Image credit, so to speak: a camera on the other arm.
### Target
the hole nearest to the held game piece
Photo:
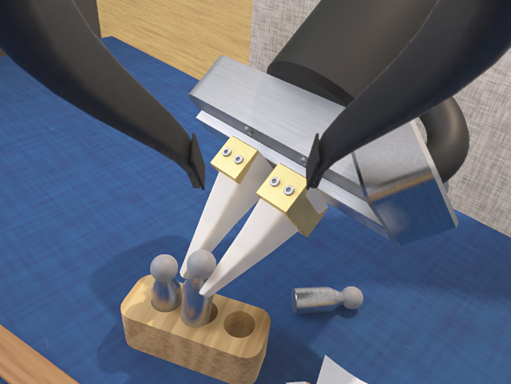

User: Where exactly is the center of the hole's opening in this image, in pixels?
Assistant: (202, 311)
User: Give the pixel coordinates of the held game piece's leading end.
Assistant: (195, 315)
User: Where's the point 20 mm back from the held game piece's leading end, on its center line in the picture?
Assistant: (198, 287)
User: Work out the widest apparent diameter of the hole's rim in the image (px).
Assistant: 31
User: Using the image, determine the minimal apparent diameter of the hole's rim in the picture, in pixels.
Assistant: 25
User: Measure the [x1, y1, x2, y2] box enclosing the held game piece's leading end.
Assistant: [181, 305, 208, 327]
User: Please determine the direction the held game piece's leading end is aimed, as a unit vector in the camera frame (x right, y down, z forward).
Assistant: [-0.16, 0.81, 0.56]
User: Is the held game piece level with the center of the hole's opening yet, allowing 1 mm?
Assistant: Yes
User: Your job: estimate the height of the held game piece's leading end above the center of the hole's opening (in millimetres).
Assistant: 0.8
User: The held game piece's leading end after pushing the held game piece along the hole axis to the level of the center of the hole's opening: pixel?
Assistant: (195, 317)
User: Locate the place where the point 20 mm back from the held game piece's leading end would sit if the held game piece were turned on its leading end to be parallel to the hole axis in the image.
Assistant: (194, 288)
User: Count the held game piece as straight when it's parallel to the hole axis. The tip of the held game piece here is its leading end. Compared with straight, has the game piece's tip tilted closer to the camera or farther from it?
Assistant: Closer to the camera.
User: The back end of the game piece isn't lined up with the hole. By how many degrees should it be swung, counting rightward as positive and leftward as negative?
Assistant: -5°
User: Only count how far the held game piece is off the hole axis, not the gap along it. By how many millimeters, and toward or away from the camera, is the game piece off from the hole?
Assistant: 2.9 mm toward the camera.
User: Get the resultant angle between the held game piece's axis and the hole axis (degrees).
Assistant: 5
